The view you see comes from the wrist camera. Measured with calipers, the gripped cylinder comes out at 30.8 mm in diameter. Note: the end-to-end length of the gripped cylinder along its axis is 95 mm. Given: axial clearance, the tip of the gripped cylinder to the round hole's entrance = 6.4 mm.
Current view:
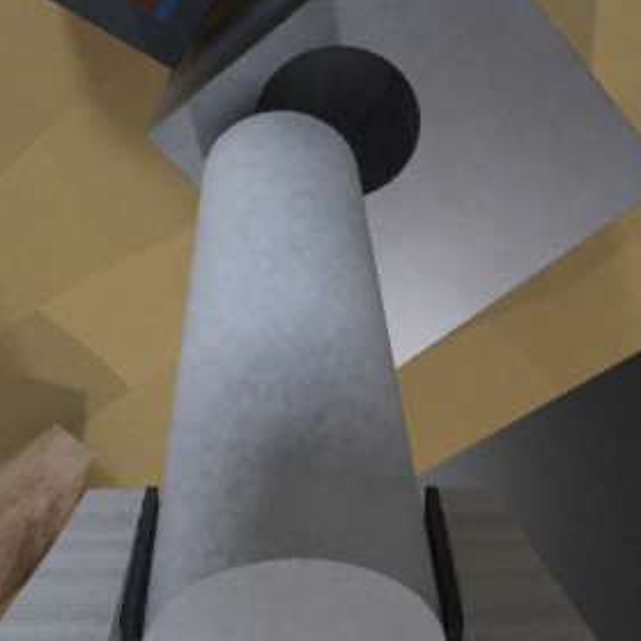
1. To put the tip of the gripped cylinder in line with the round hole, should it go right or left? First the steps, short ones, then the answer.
Leading end at (280,181), round hole at (336,125)
Gap along the axis ≈ 6.4 mm
Pushed straight in, it lands at (281,167)
Its miss has a component of 57.6 px left
Scale that way ≈ 4.92 px/mm
Offset = 57.6 / 4.92 = 11.7 mm
Answer: right

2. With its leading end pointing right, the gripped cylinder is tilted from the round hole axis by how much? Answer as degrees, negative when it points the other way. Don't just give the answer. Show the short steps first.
Leading end at (280,181)
50 mm back along its center line: (285,355)
If it were straight, that would be at (276,330)
The difference has a component of 7.2 px right
At about 6.87 px/mm, that's 7.2 / 6.87 = 1.0 mm
Its back end leans asin(1.0 / 50) = 1° that way, so its leading end points left
Answer: -1

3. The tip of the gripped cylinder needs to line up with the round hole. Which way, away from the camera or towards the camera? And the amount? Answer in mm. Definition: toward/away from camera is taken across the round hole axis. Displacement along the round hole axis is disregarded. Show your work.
Leading end at (280,181), round hole at (336,125)
Gap along the axis ≈ 6.4 mm
Pushed straight in, it lands at (281,167)
Its miss has a component of 39.5 px away from the camera
Scale that way ≈ 4.53 px/mm
Offset = 39.5 / 4.53 = 8.7 mm
Answer: towards, 8.7 mm

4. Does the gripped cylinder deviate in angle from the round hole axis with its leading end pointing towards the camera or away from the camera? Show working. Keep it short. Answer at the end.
Leading end at (280,181)
50 mm back along its center line: (285,355)
If it were straight, that would be at (276,330)
The difference has a component of 26.1 px away from the camera
At about 5.82 px/mm, that's 26.1 / 5.82 = 4.5 mm
Its back end leans asin(4.5 / 50) = 5° that way, so its leading end points towards the camera
Answer: towards
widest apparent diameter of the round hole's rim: 167 px
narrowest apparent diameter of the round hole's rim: 154 px
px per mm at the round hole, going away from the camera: 4.6
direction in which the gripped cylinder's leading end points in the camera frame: [-0.03, -0.42, 0.91]
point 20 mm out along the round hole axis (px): (342,166)
